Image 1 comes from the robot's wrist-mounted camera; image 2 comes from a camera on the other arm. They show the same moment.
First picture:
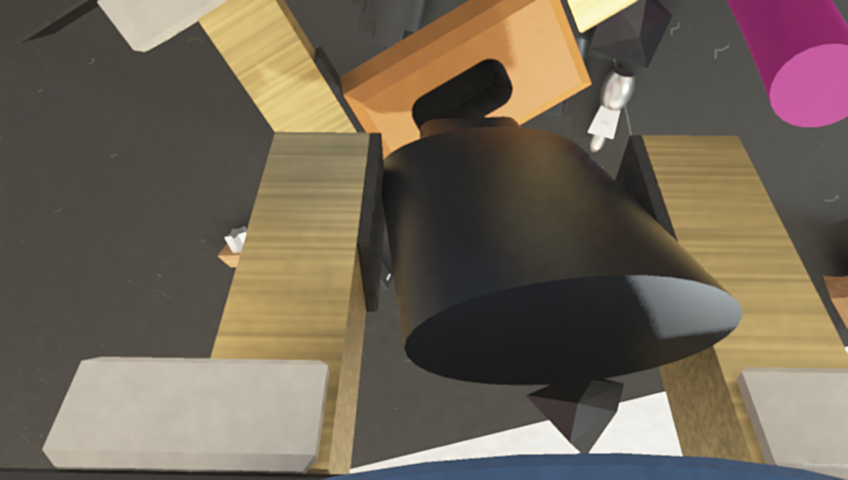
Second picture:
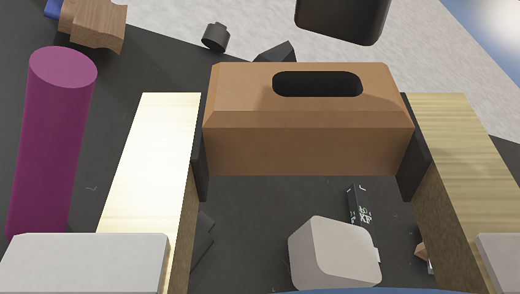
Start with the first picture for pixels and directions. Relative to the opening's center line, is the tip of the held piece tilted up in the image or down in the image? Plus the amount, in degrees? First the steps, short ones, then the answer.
Tip at (468, 137)
50 mm back along its center line: (573, 324)
If it were straight, that would be at (598, 312)
The difference has a component of 10.2 px down in the image
At about 9.39 px/mm, that's 10.2 / 9.39 = 1.1 mm
Its back end leans asin(1.1 / 50) = 1° that way, so its tip points up in the image
Final answer: Up, 1 degree

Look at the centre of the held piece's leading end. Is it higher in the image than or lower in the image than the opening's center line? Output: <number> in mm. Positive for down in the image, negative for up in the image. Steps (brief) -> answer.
Tip at (468, 137), opening at (462, 101)
Gap along the axis ≈ 10.8 mm
Pushed straight in, it lands at (454, 118)
Its miss has a component of 17.0 px down in the image
Scale that way ≈ 5.59 px/mm
Offset = 17.0 / 5.59 = 3.0 mm
Final answer: 3.0

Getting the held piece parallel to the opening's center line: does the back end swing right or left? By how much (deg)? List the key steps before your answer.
Tip at (468, 137)
50 mm back along its center line: (573, 324)
If it were straight, that would be at (598, 312)
The difference has a component of 23.1 px left
At about 10.73 px/mm, that's 23.1 / 10.73 = 2.2 mm
Its back end leans asin(2.2 / 50) = 3° that way, so its tip points right
Final answer: Right, 3 degrees

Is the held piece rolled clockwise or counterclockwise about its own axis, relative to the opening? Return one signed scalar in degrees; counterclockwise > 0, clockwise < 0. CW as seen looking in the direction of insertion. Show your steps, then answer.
Across its tip, its midline runs from (421, 139) to (514, 135)
Matched to the opening, that would run from (426, 160) to (510, 114)
So it's rolled about 27° clockwise
Final answer: -27

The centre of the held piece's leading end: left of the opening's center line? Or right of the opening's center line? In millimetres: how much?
Left, 1.4 mm

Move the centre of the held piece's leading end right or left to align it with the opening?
Right
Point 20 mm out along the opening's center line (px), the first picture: (492, 136)
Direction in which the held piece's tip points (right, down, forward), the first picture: [-0.12, -0.48, 0.87]
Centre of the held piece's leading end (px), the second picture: (336, 29)
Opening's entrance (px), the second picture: (316, 83)
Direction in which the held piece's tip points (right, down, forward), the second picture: [-0.05, 0.70, 0.71]
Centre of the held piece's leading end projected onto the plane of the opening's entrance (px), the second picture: (328, 77)
